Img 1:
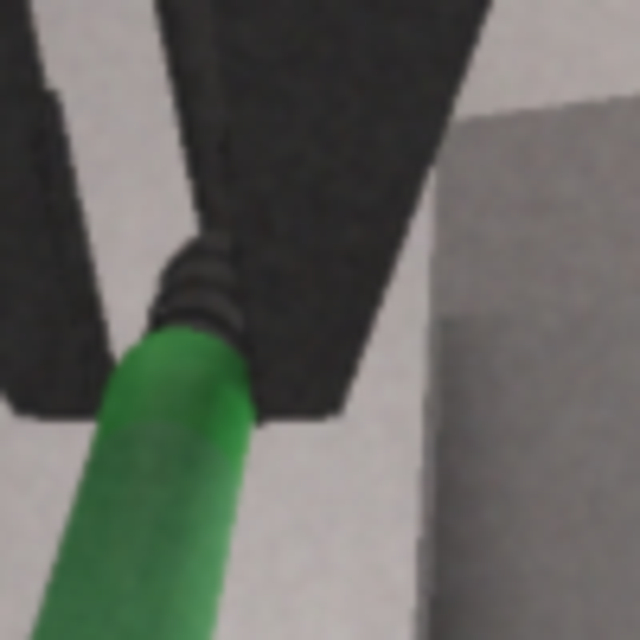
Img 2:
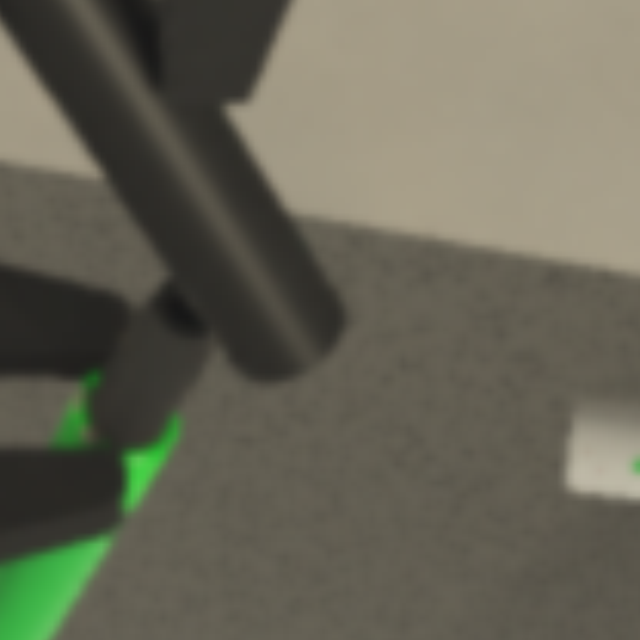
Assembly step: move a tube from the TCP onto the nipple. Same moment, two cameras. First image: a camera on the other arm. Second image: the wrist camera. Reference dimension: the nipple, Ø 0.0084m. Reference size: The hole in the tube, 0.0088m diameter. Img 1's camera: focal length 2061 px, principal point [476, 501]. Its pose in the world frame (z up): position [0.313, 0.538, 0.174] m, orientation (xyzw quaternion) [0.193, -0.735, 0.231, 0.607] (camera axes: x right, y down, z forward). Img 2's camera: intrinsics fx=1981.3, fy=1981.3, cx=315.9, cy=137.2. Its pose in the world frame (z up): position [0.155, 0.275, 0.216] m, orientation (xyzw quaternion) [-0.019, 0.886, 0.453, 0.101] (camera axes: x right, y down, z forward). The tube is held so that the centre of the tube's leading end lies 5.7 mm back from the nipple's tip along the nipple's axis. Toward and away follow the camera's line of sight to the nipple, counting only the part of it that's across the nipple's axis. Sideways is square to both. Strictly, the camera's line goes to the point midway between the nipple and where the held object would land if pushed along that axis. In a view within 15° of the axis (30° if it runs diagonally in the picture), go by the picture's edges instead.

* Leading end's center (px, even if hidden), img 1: [281, 320]
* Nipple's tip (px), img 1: [215, 268]
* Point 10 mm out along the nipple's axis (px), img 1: [227, 217]
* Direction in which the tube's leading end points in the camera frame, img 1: [0.21, 0.95, -0.23]
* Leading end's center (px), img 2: [289, 336]
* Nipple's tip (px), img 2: [189, 307]
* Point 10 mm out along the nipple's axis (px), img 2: [222, 249]
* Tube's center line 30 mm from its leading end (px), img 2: [131, 90]
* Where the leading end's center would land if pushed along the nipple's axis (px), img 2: [269, 366]
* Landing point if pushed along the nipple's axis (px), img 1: [276, 351]
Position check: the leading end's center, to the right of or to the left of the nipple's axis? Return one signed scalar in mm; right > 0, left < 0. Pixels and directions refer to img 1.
+6.3
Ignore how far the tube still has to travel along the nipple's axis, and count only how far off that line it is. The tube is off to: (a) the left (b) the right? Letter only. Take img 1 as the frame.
b
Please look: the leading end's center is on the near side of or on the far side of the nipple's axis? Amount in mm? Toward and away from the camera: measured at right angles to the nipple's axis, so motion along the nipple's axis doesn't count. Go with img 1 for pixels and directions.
Far side, 6.3 mm
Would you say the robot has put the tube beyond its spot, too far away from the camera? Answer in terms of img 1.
Yes
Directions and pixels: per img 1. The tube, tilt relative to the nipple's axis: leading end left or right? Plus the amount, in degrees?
Right, 21.6°
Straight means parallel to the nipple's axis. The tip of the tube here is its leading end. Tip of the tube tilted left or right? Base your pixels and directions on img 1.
Right
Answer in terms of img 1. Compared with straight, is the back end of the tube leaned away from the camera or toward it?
Toward the camera
